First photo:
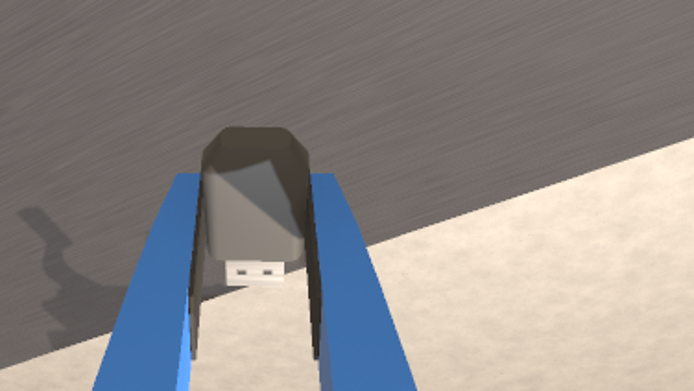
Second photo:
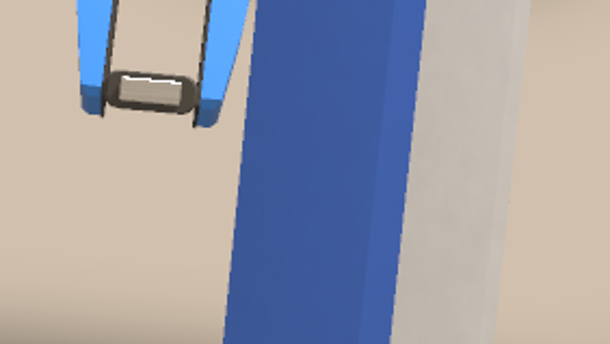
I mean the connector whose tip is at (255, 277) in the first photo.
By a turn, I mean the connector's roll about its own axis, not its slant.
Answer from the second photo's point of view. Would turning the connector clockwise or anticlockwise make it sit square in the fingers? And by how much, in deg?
clockwise, 1°
